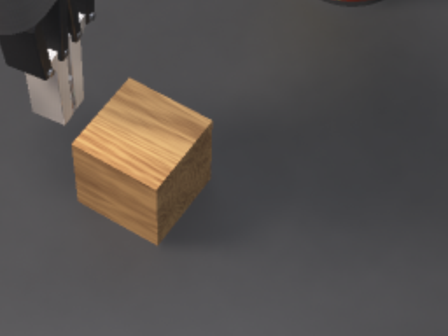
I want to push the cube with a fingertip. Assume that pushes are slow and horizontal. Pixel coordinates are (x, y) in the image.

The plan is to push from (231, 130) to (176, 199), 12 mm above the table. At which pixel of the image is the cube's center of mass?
(143, 161)

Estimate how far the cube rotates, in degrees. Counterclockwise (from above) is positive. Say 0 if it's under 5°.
-51
